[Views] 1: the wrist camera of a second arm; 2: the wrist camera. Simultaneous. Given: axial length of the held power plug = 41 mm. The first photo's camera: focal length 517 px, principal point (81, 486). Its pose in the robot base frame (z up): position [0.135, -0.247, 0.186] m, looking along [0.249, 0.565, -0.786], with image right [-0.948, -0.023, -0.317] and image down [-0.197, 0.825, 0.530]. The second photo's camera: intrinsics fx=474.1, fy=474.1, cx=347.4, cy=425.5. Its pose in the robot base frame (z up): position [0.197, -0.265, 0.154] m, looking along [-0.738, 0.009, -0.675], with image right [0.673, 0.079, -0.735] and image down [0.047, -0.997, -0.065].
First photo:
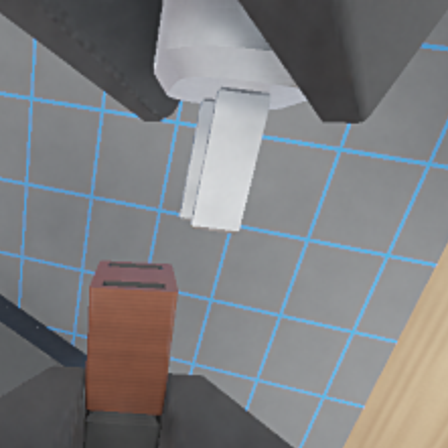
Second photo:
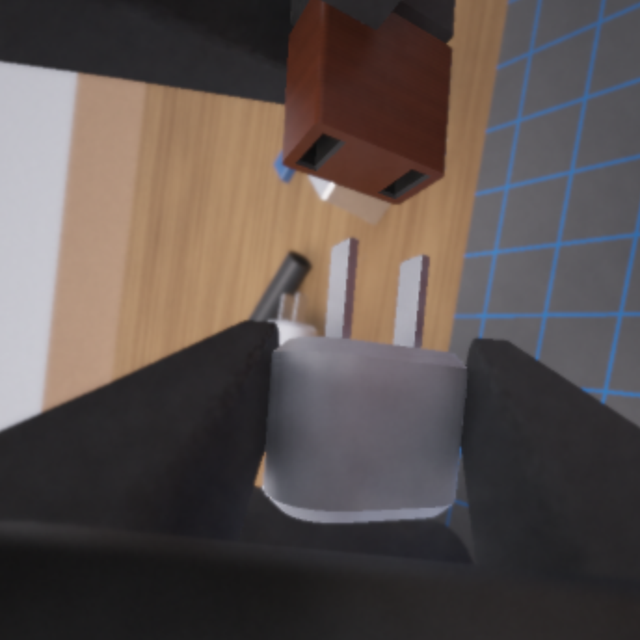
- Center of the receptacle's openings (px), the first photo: (134, 274)
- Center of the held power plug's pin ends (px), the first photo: (206, 225)
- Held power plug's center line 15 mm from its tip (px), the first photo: (233, 97)
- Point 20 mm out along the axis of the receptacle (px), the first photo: (149, 89)
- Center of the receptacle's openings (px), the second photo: (363, 170)
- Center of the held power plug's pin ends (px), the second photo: (381, 250)
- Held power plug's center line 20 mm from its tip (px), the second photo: (370, 378)
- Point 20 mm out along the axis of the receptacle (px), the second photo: (353, 325)
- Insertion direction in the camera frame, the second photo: [0.06, -1.00, -0.01]
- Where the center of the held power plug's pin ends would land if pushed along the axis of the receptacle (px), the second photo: (383, 216)
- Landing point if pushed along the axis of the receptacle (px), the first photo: (200, 265)
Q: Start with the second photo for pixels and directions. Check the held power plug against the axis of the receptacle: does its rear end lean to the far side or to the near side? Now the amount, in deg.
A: 4 degrees to the far side
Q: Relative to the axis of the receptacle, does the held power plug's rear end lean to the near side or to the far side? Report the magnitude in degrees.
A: 4 degrees to the far side
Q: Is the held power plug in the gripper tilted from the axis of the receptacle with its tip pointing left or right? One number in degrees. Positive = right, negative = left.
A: 1
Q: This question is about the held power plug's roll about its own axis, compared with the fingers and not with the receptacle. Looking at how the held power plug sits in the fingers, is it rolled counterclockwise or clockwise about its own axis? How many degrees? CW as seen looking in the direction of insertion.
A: 29 degrees clockwise
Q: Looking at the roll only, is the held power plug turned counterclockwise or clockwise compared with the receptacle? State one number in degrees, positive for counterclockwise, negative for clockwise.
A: 4
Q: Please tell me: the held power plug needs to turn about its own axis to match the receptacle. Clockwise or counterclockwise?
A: Clockwise
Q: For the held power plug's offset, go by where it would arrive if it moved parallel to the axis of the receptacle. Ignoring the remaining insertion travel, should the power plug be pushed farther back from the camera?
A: No.
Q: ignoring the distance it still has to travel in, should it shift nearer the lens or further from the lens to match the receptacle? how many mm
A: nearer the lens, 13.3 mm
